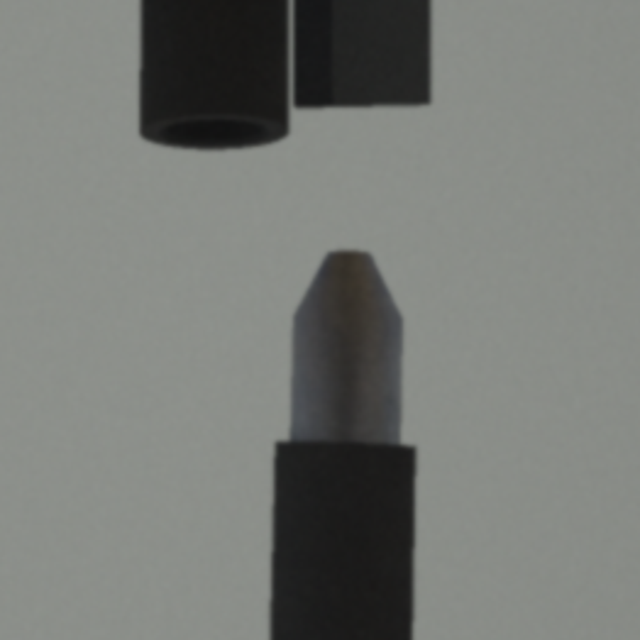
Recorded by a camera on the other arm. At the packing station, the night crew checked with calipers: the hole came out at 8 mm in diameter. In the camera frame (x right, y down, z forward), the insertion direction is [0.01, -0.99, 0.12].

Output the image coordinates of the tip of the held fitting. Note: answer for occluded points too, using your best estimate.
(348, 253)
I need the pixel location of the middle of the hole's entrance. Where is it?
(214, 133)
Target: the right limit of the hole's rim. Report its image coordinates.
(265, 132)
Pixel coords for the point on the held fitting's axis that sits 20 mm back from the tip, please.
(342, 538)
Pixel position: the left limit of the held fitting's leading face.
(327, 253)
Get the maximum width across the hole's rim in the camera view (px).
102 px
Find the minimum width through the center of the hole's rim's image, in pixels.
24 px
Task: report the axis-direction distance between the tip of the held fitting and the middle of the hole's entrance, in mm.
11.4 mm
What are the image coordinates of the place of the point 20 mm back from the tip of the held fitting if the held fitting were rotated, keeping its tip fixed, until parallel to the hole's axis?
(351, 538)
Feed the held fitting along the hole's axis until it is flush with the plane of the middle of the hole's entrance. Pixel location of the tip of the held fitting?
(347, 96)
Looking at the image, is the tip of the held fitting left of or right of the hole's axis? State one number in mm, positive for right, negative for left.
9.9
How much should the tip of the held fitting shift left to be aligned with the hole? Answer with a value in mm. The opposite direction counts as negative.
9.9
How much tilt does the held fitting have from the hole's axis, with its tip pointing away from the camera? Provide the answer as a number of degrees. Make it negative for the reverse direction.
-1
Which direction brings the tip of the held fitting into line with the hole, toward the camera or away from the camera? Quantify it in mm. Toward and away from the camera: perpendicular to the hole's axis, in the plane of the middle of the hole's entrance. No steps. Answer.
Away, 10.3 mm
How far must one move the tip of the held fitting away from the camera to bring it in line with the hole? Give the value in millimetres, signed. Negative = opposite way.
10.3
